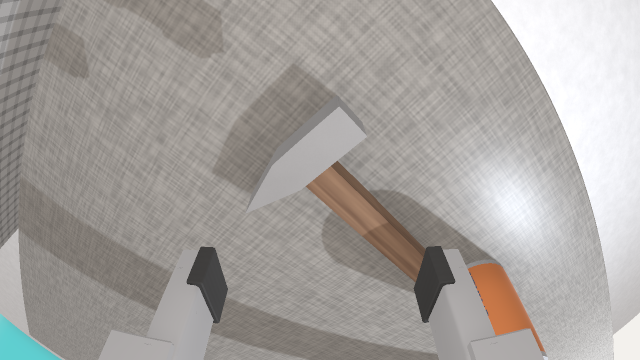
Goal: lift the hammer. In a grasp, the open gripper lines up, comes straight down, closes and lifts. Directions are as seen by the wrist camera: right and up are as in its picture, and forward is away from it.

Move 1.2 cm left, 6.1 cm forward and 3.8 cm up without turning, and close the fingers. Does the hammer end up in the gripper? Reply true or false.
false
